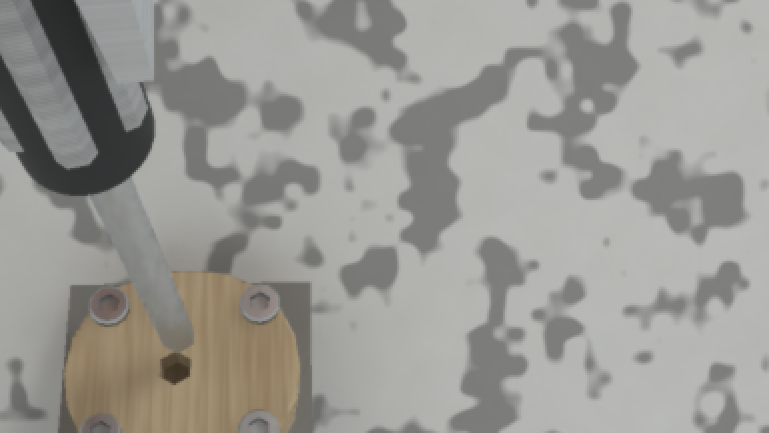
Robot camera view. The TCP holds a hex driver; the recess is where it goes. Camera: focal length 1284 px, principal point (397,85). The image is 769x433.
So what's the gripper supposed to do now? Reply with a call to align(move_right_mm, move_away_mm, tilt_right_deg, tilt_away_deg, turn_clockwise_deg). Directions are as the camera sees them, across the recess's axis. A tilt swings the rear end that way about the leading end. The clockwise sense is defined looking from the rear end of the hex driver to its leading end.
align(-1.3, -1.6, 4, -1, 3)
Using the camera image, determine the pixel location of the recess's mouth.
(174,368)
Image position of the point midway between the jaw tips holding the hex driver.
(38,23)
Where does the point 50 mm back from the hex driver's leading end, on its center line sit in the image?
(105,175)
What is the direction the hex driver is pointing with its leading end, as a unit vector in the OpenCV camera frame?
[-0.01, 0.49, 0.87]
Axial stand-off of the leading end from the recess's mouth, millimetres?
7 mm
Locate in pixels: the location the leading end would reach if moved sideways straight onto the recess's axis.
(171,351)
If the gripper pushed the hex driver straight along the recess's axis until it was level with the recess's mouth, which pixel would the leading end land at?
(182,354)
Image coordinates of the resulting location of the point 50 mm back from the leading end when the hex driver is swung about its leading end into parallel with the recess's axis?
(144,173)
